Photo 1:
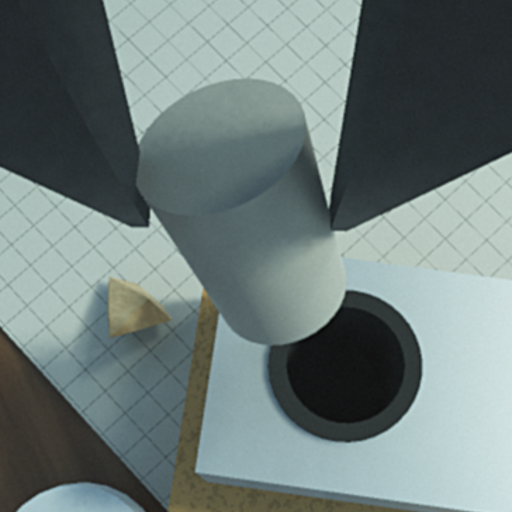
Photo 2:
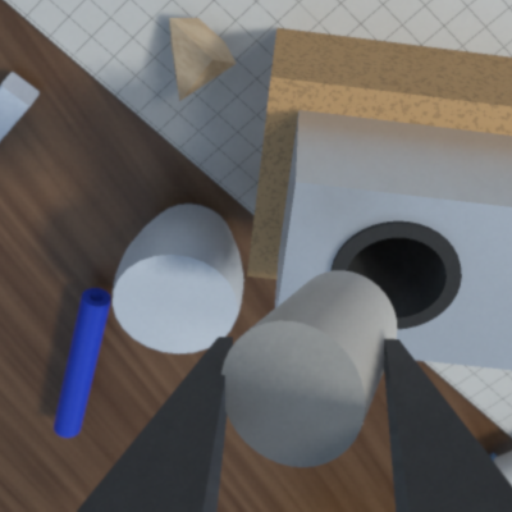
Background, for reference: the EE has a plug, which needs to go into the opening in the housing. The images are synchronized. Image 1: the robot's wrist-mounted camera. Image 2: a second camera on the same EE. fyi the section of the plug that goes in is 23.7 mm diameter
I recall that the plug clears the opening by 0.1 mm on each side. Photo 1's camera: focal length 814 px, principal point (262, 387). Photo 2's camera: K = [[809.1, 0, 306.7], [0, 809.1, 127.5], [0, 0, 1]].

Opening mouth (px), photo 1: (345, 364)
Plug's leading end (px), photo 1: (282, 289)
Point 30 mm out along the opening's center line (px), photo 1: (364, 329)
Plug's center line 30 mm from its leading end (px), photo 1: (227, 166)
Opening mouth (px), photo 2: (396, 278)
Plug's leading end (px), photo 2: (343, 323)
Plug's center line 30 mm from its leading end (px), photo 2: (299, 383)
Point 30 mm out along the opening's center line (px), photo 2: (409, 369)
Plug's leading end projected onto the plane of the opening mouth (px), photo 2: (339, 250)
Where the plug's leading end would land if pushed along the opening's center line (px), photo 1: (278, 325)
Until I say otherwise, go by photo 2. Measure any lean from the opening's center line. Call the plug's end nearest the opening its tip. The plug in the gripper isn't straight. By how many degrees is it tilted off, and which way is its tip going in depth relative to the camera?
22°, tip away from the camera
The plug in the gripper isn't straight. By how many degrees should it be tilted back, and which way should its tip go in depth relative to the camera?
22°, tip toward the camera
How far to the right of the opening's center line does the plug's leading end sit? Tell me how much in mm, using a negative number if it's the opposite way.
-12.6
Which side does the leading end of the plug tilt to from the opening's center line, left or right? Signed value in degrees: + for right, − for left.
14
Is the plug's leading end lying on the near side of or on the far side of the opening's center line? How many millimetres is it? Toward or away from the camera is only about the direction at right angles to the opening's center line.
Near side, 9.5 mm
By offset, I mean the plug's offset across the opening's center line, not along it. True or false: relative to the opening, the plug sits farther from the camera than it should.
False
